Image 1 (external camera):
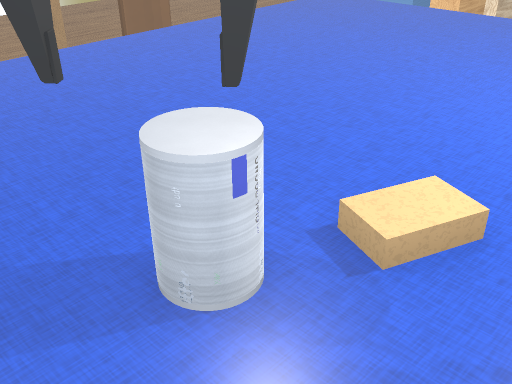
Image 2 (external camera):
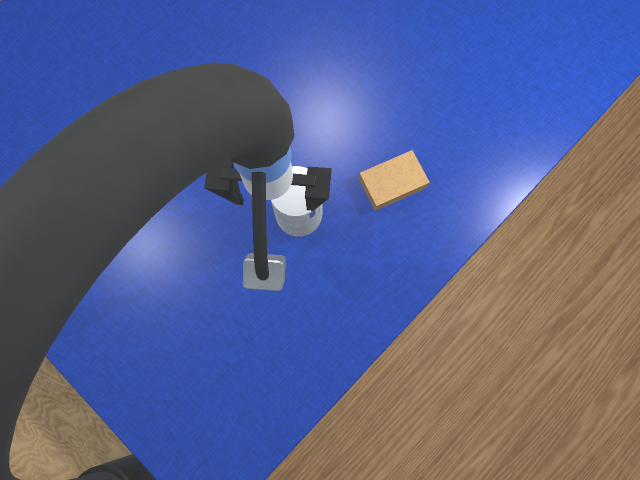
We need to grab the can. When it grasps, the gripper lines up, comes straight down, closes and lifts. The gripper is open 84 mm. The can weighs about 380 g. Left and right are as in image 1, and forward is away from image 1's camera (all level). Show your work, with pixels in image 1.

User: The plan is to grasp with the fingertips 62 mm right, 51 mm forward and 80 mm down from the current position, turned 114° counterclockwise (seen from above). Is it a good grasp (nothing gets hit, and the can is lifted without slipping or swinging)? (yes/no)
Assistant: Open fingertips: (244, 150) and (285, 206)
Their height above the table: 69 mm
Way in: clear.
The fingers overlap it by 41 mm from their tips.
They meet a corner or a slope.
That's too steep for friction to hold.
Answer: no
